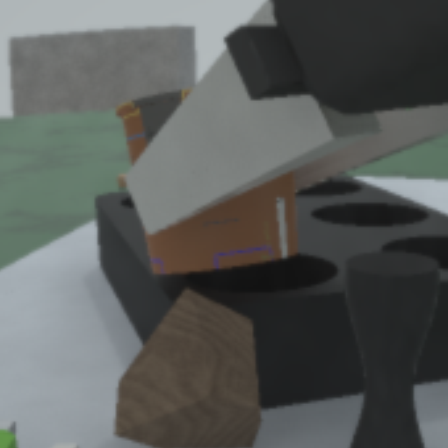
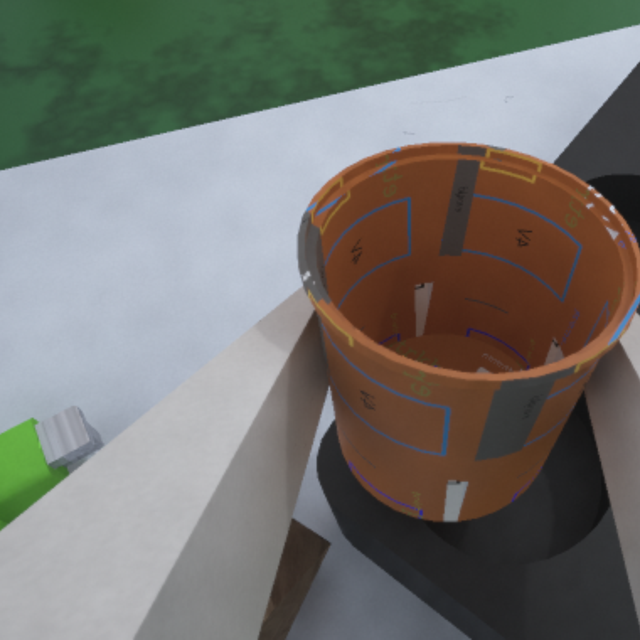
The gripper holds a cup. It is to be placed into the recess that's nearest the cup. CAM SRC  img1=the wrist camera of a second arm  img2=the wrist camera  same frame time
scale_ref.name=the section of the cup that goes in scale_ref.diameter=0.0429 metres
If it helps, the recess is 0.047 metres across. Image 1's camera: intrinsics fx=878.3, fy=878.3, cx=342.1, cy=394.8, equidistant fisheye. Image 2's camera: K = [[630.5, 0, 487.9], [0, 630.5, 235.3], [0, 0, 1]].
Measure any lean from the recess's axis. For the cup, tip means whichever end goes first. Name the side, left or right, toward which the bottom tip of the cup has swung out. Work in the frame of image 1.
right

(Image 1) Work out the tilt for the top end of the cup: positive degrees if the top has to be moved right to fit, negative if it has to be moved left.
+6°

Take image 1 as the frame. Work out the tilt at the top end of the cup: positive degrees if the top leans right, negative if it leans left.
-6°

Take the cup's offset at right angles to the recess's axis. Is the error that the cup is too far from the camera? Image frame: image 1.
No

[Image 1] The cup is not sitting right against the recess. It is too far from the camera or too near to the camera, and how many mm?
Too near to the camera, by 8.4 mm.

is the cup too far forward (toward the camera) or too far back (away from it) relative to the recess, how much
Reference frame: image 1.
too far forward, 8.4 mm

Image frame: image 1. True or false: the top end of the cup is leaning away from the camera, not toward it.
True

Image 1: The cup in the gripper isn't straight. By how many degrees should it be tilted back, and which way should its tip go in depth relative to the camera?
10°, tip away from the camera

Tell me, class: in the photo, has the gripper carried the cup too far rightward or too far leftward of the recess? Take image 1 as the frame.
It has carried it too far leftward.
